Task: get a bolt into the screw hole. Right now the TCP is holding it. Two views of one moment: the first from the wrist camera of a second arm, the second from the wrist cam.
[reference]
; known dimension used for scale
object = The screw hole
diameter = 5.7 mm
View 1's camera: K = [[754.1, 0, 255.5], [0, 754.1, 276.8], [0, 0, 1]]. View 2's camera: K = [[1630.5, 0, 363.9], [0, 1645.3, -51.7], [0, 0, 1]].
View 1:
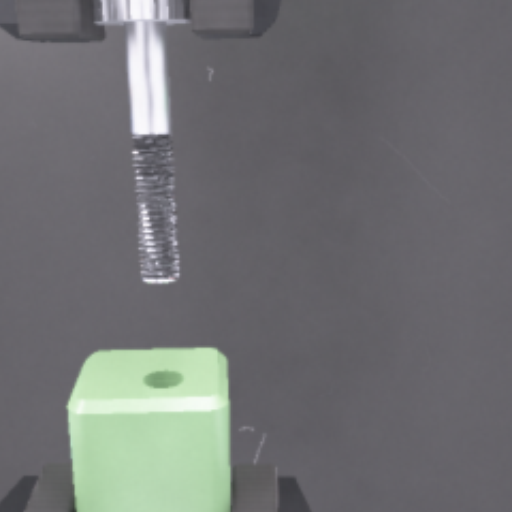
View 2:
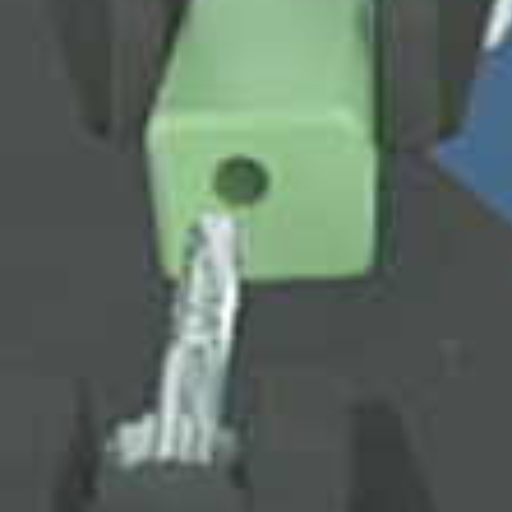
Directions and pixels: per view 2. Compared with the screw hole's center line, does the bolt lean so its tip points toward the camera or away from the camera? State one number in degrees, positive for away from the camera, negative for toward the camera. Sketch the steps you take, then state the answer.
If it were straight, the bolt would be seen about 32° from end-on
It's seen about 34° from end-on
Its tail end leans 34 - 32 = 2° away from the camera, so its tip points toward the camera
=> -2

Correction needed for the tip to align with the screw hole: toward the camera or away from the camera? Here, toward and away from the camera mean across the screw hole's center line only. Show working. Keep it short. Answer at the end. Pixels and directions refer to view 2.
View 2: tip at [215, 236], screw hole at [240, 182]
View 1: tip at [160, 278], screw hole at [163, 379]
Let g be the gap along the axis, d the offset away from view 2's camera, and s the offset to the right in view 2
s ≈ -1.3 mm
In view 2 it looks 5.0 mm out along the axis: 0.5 g + 0.86 d + 0.01 s = 5.0
In view 1 it looks 12.8 mm out along the axis: 0.91 g + 0.4 d + 0.14 s = 12.8
Solving: g = 15.7 mm, d = -3.3 mm
=> away

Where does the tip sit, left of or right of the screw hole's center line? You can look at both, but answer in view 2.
left
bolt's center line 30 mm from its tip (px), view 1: [145, 30]
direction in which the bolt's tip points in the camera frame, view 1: [0.02, 0.96, 0.27]
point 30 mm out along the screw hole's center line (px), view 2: [205, 369]
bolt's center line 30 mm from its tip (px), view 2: [178, 473]
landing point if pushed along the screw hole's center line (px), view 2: [232, 149]
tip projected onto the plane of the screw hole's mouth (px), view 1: [165, 390]
